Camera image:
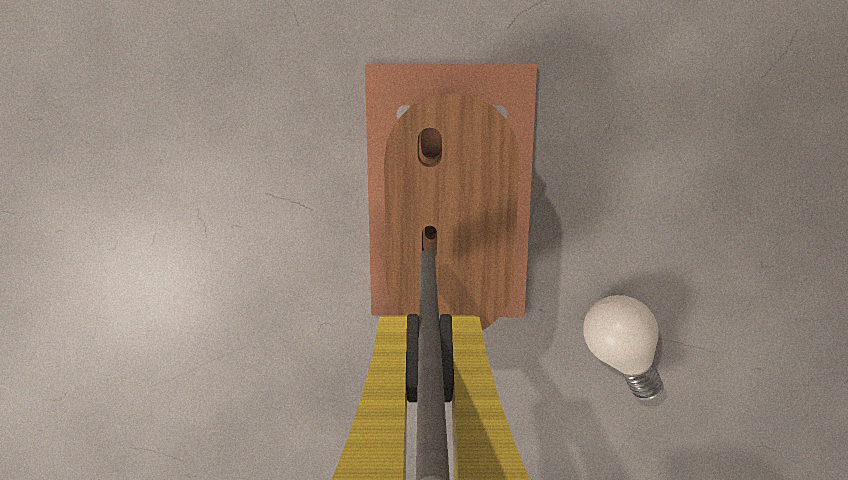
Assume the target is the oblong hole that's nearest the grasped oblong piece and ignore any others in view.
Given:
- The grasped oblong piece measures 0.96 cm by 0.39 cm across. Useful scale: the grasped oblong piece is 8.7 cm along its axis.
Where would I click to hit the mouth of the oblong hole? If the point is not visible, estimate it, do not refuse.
[429, 242]
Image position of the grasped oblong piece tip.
[427, 265]
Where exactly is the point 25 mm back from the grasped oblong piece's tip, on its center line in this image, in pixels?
[428, 301]
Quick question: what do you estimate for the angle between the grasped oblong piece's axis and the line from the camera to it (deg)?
19 degrees
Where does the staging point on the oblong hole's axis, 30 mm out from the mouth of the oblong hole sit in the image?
[426, 274]
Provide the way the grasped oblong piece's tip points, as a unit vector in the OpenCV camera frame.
[0.00, -0.28, 0.96]
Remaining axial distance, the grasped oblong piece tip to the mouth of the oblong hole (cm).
Unclear from nearly end-on: roughly 0.40 to 2.00 cm. A side view would help.
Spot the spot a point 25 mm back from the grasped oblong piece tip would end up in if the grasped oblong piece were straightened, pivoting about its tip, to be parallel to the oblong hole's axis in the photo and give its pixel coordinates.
[424, 297]
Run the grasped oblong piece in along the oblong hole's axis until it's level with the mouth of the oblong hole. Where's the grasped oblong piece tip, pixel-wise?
[428, 256]
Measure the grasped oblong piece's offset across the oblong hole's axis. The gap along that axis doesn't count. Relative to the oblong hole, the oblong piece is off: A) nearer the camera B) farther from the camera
B
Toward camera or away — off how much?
4.2 mm away from the camera.
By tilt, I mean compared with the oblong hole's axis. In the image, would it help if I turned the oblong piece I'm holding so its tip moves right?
Yes
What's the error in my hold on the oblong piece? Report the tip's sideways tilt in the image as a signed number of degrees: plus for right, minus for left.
-2°
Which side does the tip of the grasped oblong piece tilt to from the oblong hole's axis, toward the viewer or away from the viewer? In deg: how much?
toward, 2 degrees
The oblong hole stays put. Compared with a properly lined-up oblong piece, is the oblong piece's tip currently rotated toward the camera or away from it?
The tip is rotated 2° toward the camera.
